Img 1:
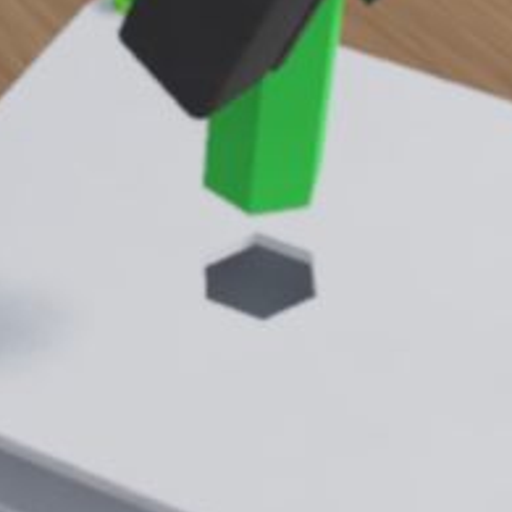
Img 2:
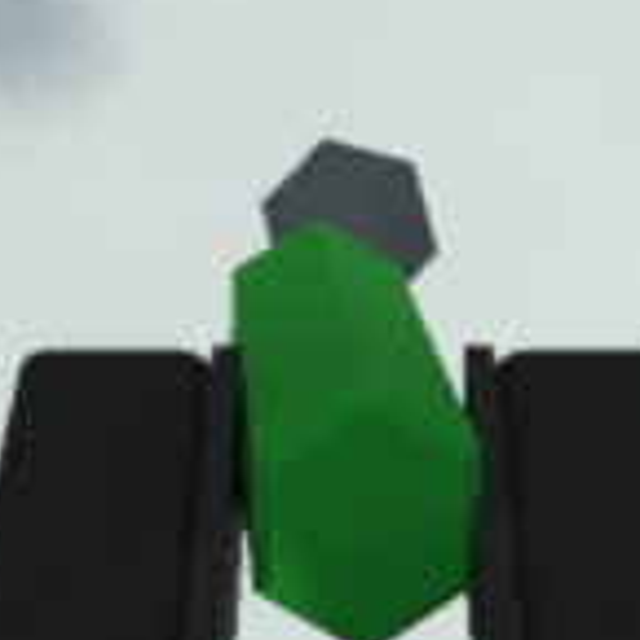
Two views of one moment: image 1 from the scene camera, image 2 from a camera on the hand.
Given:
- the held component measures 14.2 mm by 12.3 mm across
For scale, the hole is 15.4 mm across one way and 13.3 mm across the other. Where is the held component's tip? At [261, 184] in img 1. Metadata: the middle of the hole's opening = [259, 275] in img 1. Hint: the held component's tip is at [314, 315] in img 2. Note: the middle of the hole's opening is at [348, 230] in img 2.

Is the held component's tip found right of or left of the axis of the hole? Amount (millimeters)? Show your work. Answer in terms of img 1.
Leading end at [261, 184], hole at [259, 275]
Gap along the axis ≈ 17.4 mm
Pushed straight in, it lands at [257, 294]
Its miss has a component of 1.6 px left
Scale that way ≈ 8.38 px/mm
Offset = 1.6 / 8.38 = 0.2 mm
Answer: left, 0.2 mm
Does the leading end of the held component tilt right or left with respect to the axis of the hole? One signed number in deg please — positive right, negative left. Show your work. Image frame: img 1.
Leading end at [261, 184]
10 mm back along its center line: [269, 111]
If it were straight, that would be at [264, 115]
The difference has a component of 4.8 px right
At about 9.21 px/mm, that's 4.8 / 9.21 = 0.5 mm
Its rear end leans asin(0.5 / 10) = 3° that way, so its leading end points left
Answer: -3
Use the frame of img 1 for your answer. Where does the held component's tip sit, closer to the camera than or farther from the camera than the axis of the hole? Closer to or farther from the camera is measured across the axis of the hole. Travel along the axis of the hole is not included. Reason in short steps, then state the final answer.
Img 1: leading end at [261, 184], hole at [259, 275]
Img 2: leading end at [314, 315], hole at [348, 230]
Let g be the gap along the axis, d the offset away from img 1's camera, and s the offset to the right in img 1
s ≈ -0.2 mm
In img 1 it looks 10.2 mm out along the axis: 0.71 g + 0.7 d = 10.2
In img 2 it looks 5.9 mm out along the axis: 0.23 g - 0.63 d + 0.74 s = 5.9
Solving: g = 17.5 mm, d = -3.2 mm
Answer: closer
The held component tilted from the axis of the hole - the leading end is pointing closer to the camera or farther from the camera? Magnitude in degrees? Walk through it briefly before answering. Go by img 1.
If it were straight, the held component would be seen about 48° from end-on
It's seen about 52° from end-on
Its rear end leans 52 - 48 = 4° farther from the camera, so its leading end points closer to the camera
Answer: closer, 4°
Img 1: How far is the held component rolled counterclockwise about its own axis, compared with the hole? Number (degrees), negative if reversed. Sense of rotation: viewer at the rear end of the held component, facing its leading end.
-15
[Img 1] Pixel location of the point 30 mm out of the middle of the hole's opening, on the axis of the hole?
[267, 77]
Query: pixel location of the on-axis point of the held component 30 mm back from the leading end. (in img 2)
[352, 459]
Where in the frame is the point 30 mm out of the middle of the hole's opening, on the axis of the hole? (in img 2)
[349, 339]
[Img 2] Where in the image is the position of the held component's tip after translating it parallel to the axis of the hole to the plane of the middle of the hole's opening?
[317, 253]
